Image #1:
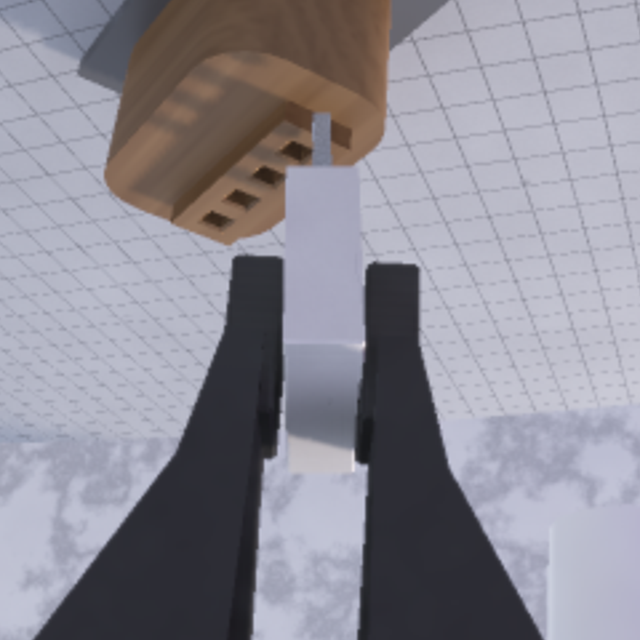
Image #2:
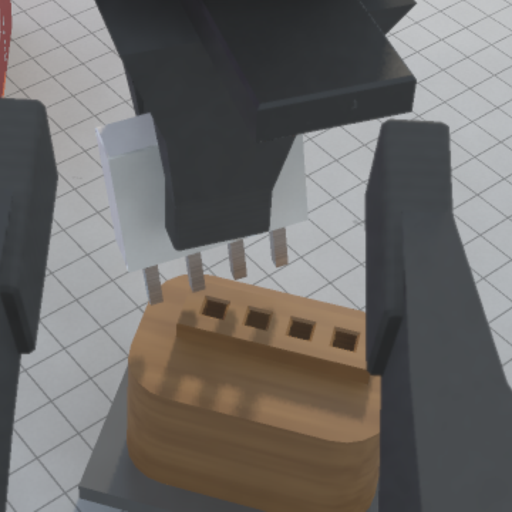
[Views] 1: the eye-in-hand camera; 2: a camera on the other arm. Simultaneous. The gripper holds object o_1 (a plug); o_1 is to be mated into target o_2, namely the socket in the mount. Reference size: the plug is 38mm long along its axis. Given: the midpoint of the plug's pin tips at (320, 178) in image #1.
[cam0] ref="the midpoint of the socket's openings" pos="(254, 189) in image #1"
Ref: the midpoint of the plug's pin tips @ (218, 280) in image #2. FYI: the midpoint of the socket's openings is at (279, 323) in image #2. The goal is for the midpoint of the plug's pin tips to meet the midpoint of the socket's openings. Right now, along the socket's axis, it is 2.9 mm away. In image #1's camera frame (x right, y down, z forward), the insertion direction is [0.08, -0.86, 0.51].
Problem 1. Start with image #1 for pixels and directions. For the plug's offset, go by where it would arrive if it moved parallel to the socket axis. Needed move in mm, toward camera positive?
-9 mm
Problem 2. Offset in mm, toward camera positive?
9 mm
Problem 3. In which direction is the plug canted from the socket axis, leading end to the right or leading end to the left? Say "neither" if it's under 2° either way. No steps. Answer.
Left
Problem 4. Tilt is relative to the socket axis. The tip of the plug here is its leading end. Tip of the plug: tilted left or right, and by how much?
Left by 4°
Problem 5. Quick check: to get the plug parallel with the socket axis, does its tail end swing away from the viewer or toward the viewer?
Away
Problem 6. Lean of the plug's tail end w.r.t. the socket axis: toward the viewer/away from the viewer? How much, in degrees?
8° toward
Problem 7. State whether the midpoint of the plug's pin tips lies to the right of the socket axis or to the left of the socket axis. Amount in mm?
10 mm right
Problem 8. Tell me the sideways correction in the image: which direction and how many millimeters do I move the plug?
Left, 10 mm
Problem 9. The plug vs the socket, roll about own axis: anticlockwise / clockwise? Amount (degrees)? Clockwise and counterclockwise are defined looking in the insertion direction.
33° anticlockwise
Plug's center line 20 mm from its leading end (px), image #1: (321, 292)
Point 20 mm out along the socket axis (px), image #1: (239, 306)
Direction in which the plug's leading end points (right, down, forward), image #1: [0.00, -0.79, 0.62]
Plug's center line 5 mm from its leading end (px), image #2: (215, 260)
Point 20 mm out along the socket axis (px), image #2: (288, 245)
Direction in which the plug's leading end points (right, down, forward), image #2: [0.10, 0.79, 0.60]
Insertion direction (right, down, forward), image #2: [-0.04, 0.78, 0.63]
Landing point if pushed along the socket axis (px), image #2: (217, 291)
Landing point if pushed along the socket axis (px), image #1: (322, 162)
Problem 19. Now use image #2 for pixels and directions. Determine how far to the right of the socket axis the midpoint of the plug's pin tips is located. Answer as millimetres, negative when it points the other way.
-12
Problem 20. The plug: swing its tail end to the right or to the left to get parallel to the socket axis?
Right
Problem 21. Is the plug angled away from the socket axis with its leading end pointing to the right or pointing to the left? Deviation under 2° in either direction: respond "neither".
Right
